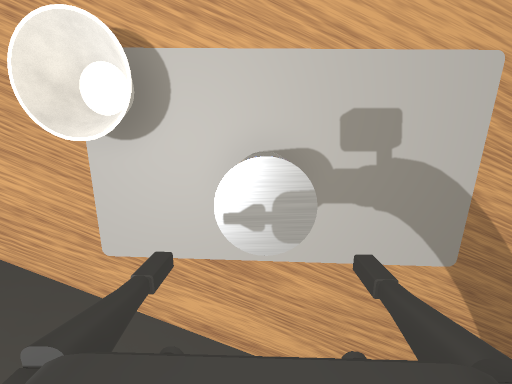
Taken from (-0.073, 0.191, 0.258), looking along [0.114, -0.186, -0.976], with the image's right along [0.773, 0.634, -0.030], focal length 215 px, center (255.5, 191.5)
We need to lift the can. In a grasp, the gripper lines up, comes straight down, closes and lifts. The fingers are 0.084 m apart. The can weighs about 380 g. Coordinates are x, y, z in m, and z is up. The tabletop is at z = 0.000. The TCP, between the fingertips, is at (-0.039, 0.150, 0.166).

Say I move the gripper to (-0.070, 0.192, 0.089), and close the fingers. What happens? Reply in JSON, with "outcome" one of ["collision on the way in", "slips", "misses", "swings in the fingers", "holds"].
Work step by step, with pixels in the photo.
Open fingertips: (211, 145) and (321, 145)
Their height above the table: 0.089 m
Way in: clear.
Between the pads: nothing. They close 0.004 m to the side of it.
Answer: {"outcome": "misses"}
